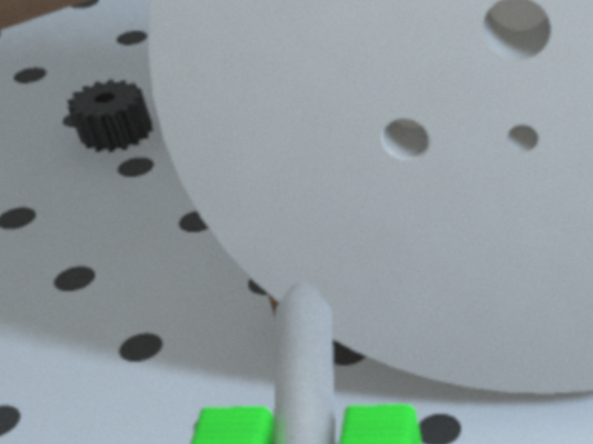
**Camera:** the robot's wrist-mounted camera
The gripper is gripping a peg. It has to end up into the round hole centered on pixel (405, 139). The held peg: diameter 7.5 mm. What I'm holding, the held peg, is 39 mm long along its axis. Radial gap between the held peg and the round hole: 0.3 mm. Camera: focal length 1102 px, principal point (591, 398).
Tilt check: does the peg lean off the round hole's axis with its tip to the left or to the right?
Left

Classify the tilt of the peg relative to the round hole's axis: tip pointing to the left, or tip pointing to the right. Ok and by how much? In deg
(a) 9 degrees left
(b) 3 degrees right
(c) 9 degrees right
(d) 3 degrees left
a

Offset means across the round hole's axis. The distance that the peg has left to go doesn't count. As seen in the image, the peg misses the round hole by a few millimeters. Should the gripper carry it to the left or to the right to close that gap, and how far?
To the right, 11 mm

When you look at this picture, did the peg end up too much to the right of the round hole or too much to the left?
left

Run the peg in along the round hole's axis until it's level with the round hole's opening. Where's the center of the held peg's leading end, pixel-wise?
(352, 97)

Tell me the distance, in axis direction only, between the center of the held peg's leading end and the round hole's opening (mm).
53

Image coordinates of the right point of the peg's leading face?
(318, 295)

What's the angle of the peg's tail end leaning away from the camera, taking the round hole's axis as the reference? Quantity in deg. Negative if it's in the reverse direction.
-4

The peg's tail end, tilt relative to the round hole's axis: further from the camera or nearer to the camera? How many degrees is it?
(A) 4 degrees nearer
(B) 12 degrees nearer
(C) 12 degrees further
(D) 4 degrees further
A

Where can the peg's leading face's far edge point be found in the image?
(301, 304)

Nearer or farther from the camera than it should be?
nearer

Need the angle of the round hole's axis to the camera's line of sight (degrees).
34

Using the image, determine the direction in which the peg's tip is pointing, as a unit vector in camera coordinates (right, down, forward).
[-0.19, -0.70, 0.69]

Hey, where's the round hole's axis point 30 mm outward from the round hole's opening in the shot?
(387, 243)

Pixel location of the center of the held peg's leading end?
(303, 293)

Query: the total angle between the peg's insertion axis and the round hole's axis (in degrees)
10
